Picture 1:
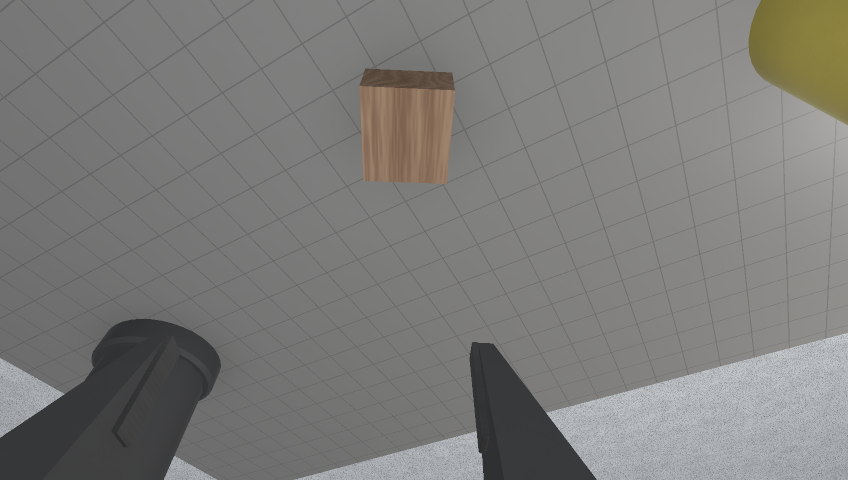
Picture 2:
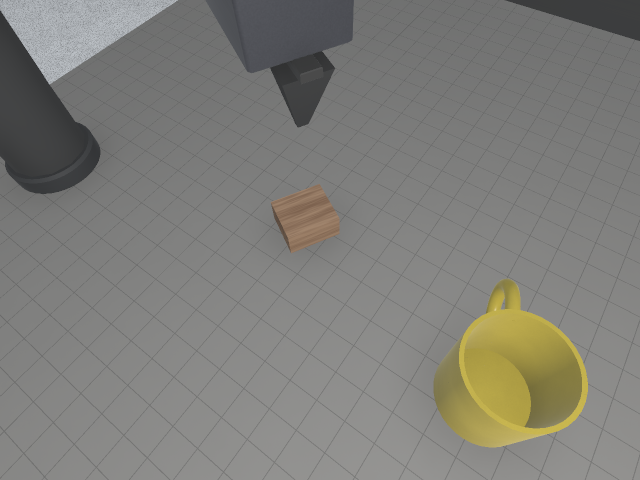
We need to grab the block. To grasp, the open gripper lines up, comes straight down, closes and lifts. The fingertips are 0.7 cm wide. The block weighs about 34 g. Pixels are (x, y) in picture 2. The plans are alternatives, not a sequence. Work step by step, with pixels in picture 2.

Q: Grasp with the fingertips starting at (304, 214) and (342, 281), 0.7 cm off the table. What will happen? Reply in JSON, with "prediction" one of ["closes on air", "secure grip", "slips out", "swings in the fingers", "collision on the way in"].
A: Way in: a finger hits the block at (305, 200).
Answer: {"prediction": "collision on the way in"}

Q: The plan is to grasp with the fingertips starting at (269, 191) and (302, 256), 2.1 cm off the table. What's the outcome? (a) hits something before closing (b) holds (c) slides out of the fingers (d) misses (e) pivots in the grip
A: Way in: clear.
The fingers overlap it by 0.5 cm from their tips.
Width at the pads: 4.3 cm
Once gripped, the pads press on it head-on.
Weight: about 34 g
Center of mass: (305, 218), 2.0 cm horizontally from the middle of where it's gripped
The pads can hold that.
Answer: b

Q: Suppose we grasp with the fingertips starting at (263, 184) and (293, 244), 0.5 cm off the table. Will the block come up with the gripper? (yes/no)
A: Way in: a finger hits the block at (288, 234).
Answer: no
